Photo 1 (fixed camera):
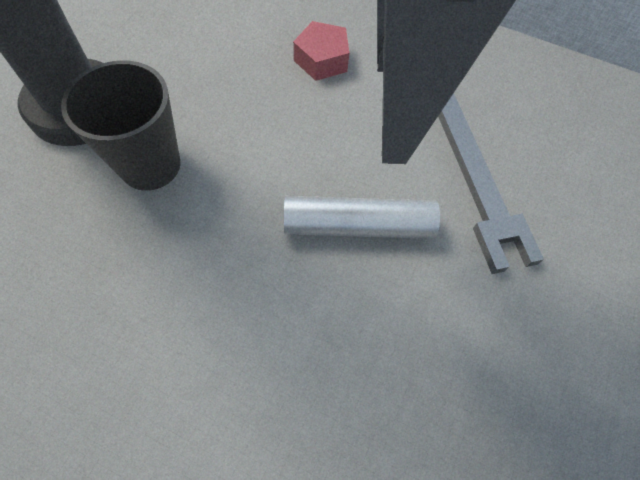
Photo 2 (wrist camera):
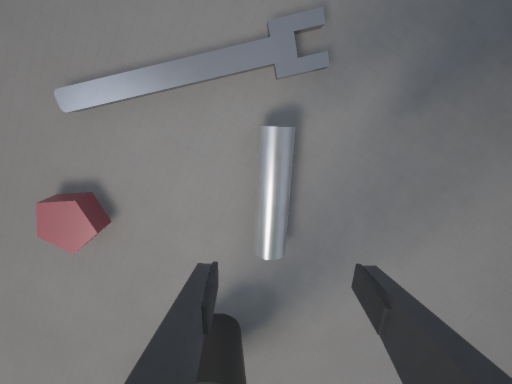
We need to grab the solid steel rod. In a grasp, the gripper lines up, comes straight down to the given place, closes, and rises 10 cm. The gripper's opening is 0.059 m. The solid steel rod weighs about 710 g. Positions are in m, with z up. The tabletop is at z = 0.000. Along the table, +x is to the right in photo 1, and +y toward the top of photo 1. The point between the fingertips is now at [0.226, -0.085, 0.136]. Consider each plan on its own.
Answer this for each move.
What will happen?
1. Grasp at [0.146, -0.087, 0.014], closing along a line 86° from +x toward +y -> The fingers miss it, and close on air.
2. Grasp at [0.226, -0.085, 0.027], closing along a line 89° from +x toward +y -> It slips out of the fingers as they lift.
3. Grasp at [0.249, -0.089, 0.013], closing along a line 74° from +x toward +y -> It swings in the fingers, since they grip too far from its center of mass.
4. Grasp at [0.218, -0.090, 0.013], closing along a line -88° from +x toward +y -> It's held firmly, and lifts cleanly.
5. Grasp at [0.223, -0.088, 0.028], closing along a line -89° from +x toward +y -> It slips out of the fingers as they lift.
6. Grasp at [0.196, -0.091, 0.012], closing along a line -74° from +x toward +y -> It swings in the fingers, since they grip too far from its center of mass.
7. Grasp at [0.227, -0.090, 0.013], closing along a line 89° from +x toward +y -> It's held firmly, and lifts cleanly.
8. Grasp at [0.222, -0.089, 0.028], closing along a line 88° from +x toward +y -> It slips out of the fingers as they lift.
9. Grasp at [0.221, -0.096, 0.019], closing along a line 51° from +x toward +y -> A finger hits the solid steel rod on the way in.
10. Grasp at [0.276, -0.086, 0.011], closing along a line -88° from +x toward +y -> It swings in the fingers, since they grip too far from its center of mass.
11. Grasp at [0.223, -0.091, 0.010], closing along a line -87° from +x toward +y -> It's held firmly, and lifts cleanly.
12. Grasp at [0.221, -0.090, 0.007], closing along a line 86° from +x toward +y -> It's held firmly, and lifts cleanly.
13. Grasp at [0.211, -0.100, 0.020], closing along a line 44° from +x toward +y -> A finger hits the solid steel rod on the way in.
